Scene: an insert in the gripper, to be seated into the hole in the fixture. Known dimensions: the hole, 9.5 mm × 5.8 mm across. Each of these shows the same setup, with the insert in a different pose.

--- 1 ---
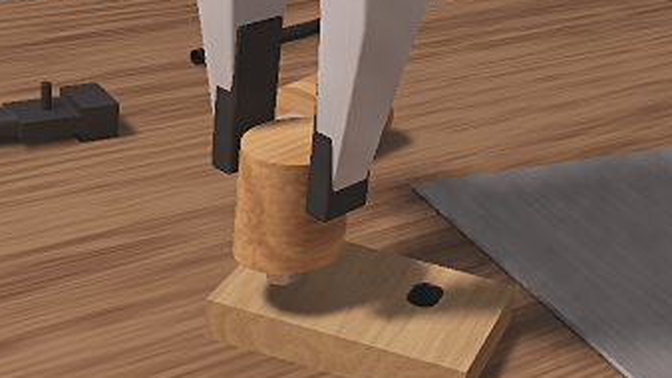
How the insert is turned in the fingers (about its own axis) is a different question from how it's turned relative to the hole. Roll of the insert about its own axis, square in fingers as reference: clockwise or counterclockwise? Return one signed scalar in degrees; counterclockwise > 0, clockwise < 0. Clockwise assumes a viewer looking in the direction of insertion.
0.0
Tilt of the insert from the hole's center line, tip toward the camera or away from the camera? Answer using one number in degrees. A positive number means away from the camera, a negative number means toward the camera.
0.1
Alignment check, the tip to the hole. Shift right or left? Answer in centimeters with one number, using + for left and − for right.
-2.74
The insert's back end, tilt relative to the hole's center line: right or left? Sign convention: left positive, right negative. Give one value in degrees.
-0.4

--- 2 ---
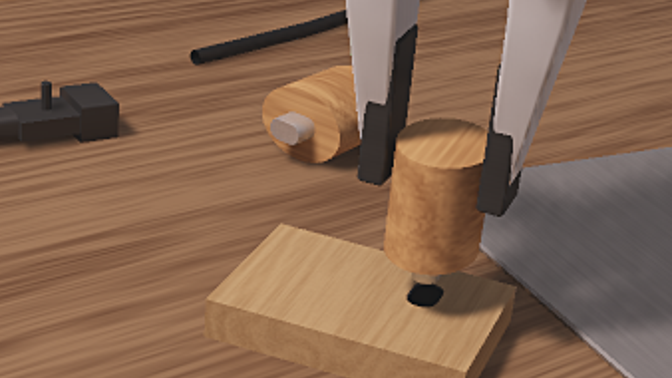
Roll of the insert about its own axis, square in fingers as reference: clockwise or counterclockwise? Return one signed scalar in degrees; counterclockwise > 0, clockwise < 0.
0.0
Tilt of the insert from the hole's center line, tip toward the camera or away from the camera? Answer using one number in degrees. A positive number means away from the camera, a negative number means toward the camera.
0.0
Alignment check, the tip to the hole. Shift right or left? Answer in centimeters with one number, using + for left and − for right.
0.00
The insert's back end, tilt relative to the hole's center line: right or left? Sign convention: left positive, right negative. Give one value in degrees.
0.0

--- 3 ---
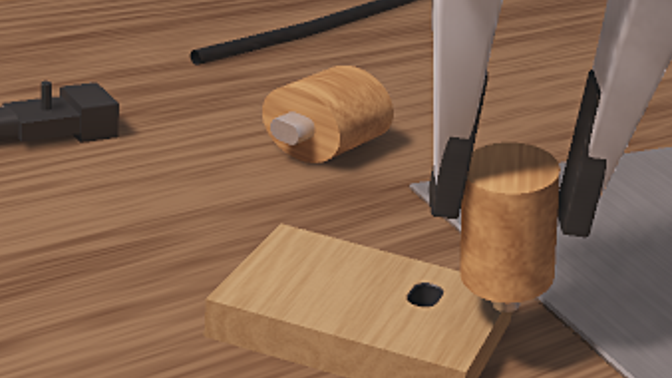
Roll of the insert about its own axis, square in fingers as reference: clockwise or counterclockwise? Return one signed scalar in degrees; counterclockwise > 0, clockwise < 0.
-6.5
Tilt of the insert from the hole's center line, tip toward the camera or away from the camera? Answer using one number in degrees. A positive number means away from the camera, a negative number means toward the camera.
-0.7
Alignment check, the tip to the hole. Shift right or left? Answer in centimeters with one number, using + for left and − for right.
1.61
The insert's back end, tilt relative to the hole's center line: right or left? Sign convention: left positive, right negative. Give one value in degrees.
6.8

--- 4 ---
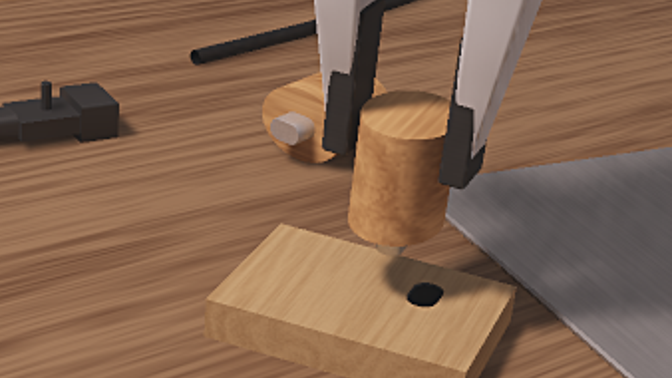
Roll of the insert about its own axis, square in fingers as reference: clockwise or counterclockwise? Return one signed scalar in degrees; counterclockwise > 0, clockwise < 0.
0.0
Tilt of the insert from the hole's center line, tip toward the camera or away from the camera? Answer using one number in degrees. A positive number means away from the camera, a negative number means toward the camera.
0.6
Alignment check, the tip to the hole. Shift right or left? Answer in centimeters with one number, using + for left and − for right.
-0.77
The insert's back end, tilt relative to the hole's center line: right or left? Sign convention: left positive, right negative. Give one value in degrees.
-1.0

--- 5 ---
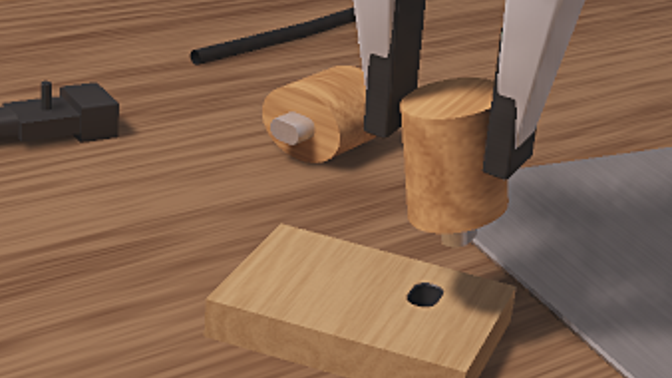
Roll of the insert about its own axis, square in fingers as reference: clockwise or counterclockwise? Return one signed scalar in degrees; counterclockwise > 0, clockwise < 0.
2.0
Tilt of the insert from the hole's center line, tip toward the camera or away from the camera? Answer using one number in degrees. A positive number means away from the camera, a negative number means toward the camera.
-2.8
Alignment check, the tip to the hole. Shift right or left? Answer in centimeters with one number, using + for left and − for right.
0.52
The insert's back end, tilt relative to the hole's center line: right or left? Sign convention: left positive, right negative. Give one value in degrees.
10.3

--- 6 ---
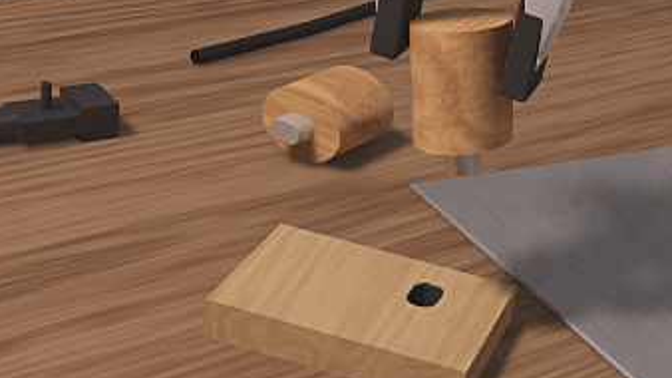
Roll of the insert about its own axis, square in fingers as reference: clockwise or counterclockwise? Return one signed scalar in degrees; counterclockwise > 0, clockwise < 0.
-1.1
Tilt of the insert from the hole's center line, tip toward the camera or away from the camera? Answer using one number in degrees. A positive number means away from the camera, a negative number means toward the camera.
-7.9
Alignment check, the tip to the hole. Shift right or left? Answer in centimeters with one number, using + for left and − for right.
0.40
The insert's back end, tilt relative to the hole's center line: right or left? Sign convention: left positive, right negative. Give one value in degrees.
9.0
